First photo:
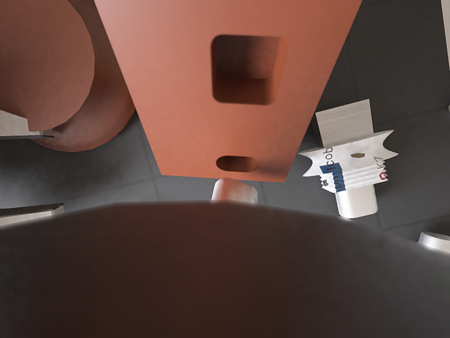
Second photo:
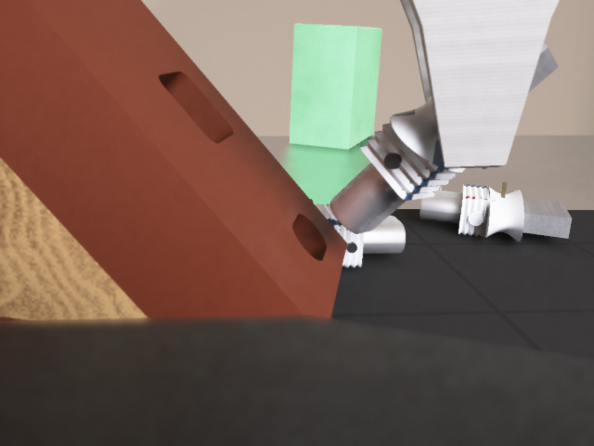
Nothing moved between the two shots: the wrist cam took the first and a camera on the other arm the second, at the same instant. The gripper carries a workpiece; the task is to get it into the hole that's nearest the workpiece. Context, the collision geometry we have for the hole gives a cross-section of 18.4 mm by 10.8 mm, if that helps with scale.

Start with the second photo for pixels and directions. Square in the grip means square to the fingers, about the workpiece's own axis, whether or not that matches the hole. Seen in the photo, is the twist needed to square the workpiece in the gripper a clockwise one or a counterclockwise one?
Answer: It's a counterclockwise twist.

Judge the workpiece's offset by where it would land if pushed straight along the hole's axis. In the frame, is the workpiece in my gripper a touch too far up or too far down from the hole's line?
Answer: down

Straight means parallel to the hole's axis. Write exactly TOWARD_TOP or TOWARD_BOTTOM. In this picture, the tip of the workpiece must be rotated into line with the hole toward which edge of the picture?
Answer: TOWARD_TOP

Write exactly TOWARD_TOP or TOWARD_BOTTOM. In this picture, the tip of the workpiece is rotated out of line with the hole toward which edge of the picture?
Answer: TOWARD_BOTTOM

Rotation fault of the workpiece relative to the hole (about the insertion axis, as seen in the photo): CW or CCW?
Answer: CW

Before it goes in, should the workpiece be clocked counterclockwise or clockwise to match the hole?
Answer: counterclockwise

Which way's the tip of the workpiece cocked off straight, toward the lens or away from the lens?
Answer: Away

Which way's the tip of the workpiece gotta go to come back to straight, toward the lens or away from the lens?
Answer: Toward

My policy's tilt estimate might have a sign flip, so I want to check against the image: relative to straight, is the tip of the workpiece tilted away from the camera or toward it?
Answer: The tip is tilted away from the camera.
